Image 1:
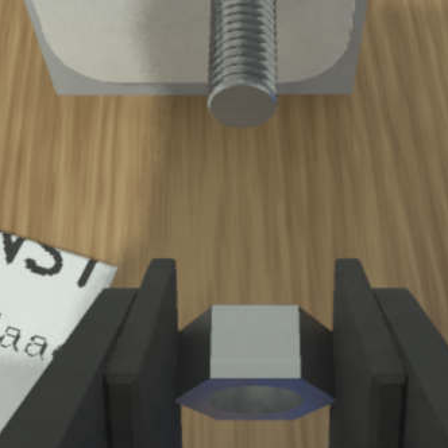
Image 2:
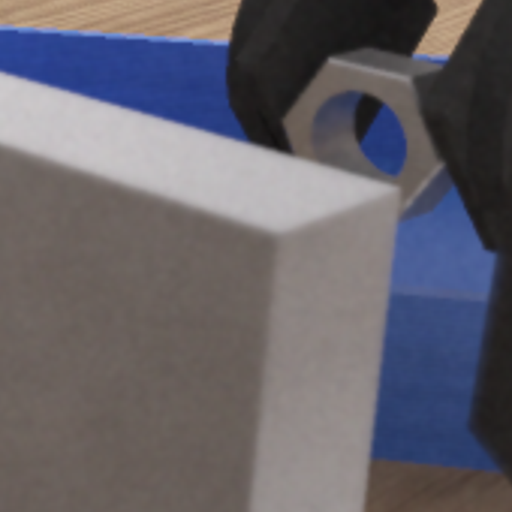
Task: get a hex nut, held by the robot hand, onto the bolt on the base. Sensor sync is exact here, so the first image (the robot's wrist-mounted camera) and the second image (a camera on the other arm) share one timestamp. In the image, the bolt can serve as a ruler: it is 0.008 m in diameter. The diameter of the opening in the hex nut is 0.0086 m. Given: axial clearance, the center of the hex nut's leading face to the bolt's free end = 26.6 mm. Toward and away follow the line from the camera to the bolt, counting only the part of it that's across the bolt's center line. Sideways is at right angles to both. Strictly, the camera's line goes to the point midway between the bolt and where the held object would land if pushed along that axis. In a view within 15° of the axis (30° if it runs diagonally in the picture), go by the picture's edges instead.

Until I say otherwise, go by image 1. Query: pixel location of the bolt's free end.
(242, 107)

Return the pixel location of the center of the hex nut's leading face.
(255, 330)

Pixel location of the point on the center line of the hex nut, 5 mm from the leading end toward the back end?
(255, 381)

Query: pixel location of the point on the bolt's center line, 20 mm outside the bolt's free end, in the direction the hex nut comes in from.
(241, 267)

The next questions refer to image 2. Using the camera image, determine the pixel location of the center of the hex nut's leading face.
(357, 141)

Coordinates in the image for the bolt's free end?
(185, 206)

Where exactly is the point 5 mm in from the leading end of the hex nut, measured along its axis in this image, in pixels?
(388, 132)

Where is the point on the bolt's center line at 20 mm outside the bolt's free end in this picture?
(330, 157)

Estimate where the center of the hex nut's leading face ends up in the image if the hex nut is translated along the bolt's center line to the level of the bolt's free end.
(170, 203)

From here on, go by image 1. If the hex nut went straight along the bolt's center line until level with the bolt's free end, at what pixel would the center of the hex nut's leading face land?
(254, 108)

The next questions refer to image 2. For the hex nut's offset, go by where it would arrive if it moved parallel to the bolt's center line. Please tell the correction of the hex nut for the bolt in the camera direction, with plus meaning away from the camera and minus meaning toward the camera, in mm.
-1 mm

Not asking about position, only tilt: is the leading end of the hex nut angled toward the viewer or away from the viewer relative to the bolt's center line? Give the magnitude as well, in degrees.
0°
